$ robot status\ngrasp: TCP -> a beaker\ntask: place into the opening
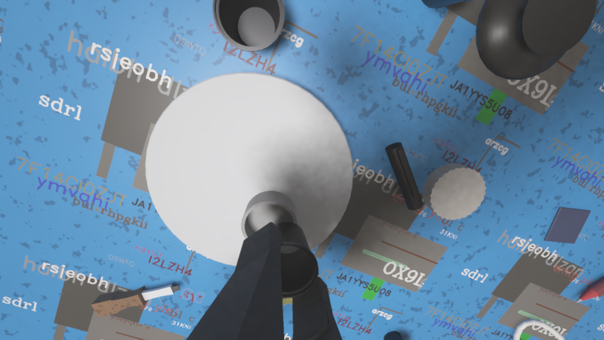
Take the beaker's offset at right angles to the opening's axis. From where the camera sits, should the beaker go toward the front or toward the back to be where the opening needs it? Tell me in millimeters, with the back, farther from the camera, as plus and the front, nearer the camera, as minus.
-8.2 mm
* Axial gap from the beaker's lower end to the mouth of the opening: 0.1 mm
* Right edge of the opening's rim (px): x=294, y=227
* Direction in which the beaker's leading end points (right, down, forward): [-0.06, -0.29, 0.95]
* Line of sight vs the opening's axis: 30 degrees
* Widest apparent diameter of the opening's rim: 50 px
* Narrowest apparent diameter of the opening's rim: 44 px
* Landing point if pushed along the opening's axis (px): x=286, y=238
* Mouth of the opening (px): x=269, y=226
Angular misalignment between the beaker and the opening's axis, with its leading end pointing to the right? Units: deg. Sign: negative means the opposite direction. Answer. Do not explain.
0
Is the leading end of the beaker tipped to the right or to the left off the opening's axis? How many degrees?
0 degrees
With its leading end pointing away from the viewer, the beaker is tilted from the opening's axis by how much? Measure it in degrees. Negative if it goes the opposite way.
0
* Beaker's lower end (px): x=286, y=238
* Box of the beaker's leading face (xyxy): [268, 221, 304, 253]
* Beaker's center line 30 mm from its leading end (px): x=286, y=266
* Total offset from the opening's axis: 14.5 mm
